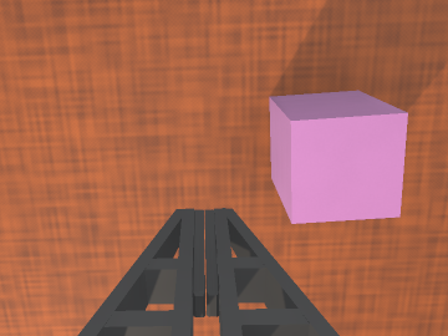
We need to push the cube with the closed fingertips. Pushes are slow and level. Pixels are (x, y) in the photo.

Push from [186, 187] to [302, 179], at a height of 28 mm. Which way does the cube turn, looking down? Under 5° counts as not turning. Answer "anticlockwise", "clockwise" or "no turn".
anticlockwise
